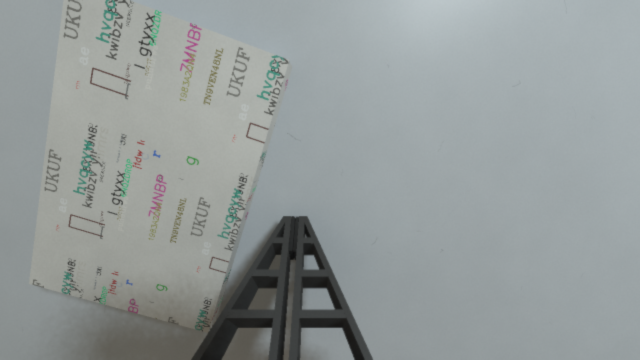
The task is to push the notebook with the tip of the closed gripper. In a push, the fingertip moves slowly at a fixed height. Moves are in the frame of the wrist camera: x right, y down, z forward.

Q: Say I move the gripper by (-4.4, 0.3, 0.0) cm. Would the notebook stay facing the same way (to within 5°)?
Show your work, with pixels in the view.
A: The push goes from (295, 221) to (208, 226).
In the view, it goes mostly left.
The center of mass is at (156, 179).
The push's line passes below the center of mass.
Pushing left, below the center of mass, turns it clockwise.
Answer: No.

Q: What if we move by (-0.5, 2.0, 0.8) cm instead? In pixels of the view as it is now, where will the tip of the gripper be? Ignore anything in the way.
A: (287, 256)

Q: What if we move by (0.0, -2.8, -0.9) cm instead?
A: (293, 165)
